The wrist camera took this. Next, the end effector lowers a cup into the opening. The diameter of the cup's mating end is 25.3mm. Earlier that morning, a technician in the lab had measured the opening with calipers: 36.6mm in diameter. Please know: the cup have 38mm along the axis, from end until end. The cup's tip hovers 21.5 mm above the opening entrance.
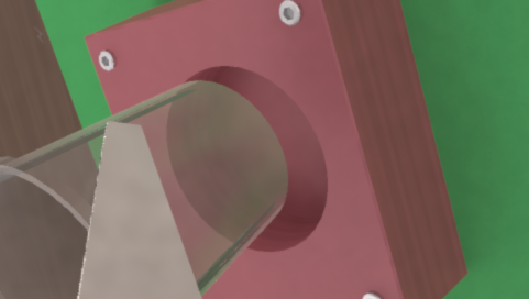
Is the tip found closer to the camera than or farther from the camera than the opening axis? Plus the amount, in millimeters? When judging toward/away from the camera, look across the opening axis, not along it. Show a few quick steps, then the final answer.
Tip at [219, 157], opening at [241, 162]
Gap along the axis ≈ 21.5 mm
Pushed straight in, it lands at [297, 109]
Its miss has a component of 74.9 px closer to the camera
Scale that way ≈ 4.28 px/mm
Offset = 74.9 / 4.28 = 17.5 mm
Answer: 17.5 mm closer
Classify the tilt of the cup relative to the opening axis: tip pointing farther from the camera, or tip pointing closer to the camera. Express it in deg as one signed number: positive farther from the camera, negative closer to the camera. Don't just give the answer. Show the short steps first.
Tip at [219, 157]
30 mm back along its center line: [86, 253]
If it were straight, that would be at [82, 240]
The difference has a component of 4.2 px farther from the camera
At about 4.15 px/mm, that's 4.2 / 4.15 = 1.0 mm
Its tail end leans asin(1.0 / 30) = 2° that way, so its tip points closer to the camera
Answer: -2
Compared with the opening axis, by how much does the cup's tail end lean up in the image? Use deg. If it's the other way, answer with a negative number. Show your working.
Tip at [219, 157]
30 mm back along its center line: [86, 253]
If it were straight, that would be at [82, 240]
The difference has a component of 13.1 px down in the image
At about 7.36 px/mm, that's 13.1 / 7.36 = 1.8 mm
Its tail end leans asin(1.8 / 30) = 3° that way, so its tip points up in the image
Answer: -3
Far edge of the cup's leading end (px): [175, 185]
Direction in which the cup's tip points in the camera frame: [0.66, -0.51, 0.55]
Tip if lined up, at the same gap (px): [166, 210]
